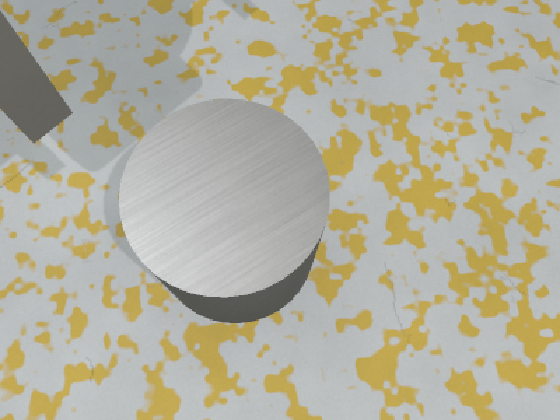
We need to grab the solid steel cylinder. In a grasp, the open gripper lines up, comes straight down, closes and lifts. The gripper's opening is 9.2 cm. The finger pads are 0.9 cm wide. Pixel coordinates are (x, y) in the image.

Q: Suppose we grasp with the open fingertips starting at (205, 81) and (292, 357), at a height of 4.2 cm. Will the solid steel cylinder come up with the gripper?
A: Yes.
